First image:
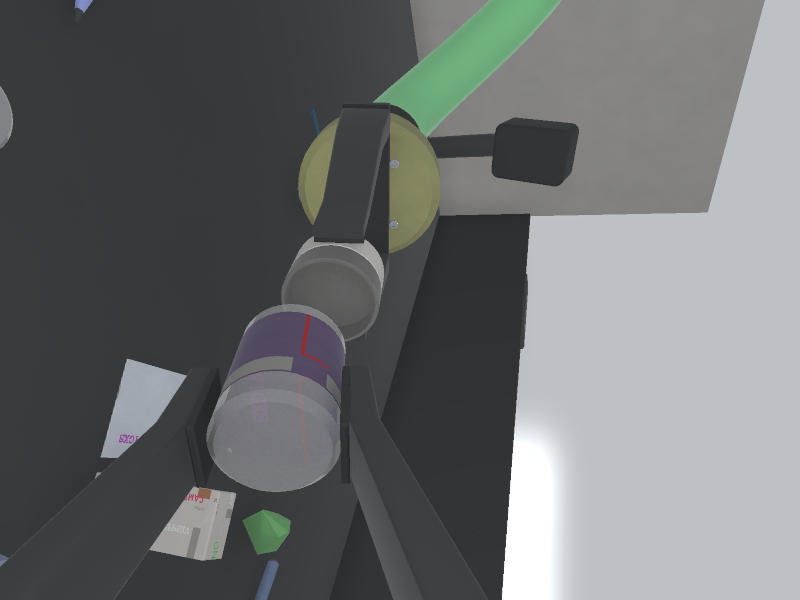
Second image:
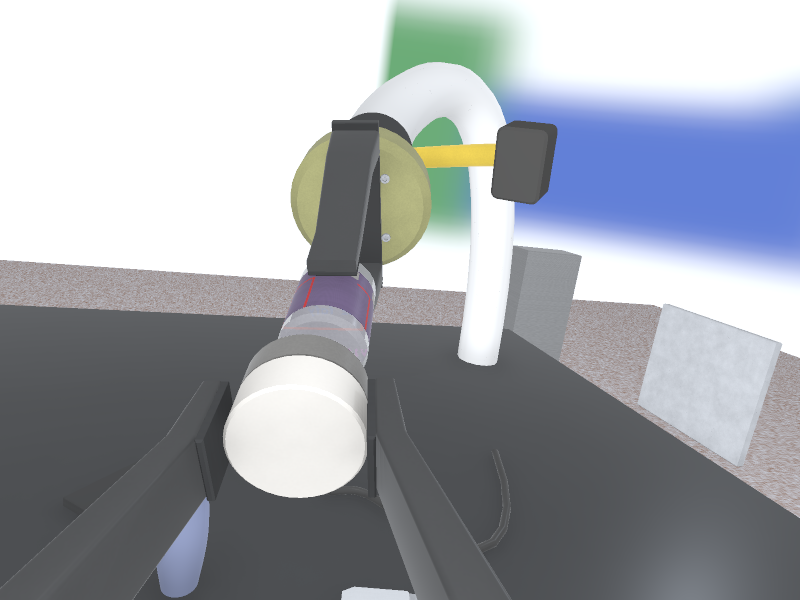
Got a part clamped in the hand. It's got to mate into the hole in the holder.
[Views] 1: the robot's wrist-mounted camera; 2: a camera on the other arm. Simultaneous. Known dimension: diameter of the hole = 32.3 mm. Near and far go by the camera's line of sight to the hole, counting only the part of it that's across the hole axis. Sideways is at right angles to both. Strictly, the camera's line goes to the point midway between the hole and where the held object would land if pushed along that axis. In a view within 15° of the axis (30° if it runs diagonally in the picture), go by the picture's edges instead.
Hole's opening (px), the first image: (329, 302)
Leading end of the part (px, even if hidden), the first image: (294, 346)
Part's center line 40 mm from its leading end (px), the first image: (276, 435)
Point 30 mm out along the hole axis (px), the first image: (313, 353)
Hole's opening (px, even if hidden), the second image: (307, 387)
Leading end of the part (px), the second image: (321, 354)
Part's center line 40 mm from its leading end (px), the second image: (336, 292)
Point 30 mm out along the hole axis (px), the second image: (317, 335)
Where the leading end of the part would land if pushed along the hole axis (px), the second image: (312, 404)
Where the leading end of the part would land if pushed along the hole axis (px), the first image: (312, 299)
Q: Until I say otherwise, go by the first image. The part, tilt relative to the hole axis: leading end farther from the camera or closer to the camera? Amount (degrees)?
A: Farther, 6 degrees
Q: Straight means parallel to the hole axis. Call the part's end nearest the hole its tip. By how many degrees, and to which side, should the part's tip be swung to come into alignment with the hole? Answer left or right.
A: 5 degrees, right
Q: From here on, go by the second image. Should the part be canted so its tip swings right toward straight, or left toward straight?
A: Right
